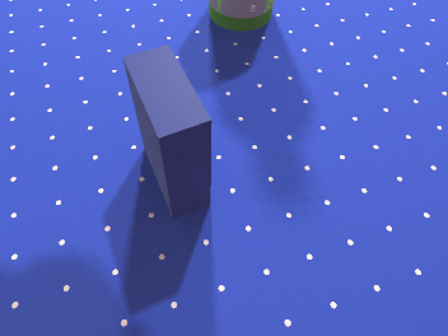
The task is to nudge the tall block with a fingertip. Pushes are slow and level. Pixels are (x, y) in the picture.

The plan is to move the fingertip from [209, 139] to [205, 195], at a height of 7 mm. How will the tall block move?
It slides, and turns clockwise by about 10° (seen from above).
